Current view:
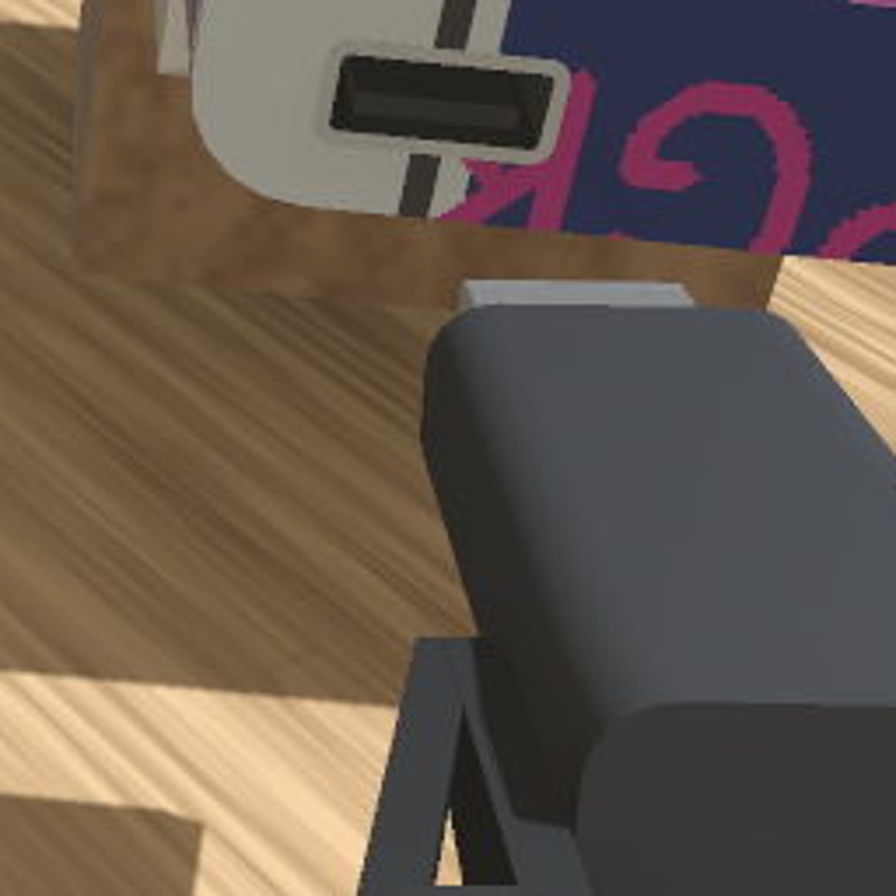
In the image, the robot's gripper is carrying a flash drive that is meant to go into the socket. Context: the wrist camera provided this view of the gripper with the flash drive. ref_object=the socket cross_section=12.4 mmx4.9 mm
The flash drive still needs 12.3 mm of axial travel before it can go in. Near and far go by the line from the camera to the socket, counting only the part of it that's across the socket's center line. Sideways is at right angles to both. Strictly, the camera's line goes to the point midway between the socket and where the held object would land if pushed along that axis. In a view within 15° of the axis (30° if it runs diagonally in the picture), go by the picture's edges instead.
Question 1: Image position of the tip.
(567, 318)

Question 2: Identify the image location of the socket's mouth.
(441, 102)

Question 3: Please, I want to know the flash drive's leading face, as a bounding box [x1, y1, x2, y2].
[454, 278, 681, 358]

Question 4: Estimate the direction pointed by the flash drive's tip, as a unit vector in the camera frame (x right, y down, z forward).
[0.04, -0.38, 0.92]

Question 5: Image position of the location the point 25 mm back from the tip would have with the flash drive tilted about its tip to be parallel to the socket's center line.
(657, 600)

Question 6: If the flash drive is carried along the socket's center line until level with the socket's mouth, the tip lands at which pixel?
(532, 211)

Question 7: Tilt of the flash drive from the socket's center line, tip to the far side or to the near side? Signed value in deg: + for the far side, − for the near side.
11

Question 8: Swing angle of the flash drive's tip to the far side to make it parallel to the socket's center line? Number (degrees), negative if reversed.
-11

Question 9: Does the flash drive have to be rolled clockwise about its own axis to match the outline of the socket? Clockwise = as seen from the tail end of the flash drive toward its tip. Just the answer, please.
yes

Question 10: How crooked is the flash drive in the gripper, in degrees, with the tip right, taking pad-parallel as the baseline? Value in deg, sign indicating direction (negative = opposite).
2

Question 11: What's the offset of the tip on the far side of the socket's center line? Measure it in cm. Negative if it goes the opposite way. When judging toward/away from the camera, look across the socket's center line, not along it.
0.87

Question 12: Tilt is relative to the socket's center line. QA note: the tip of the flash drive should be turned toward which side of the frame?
Right

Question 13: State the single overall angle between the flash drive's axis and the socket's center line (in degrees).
12°
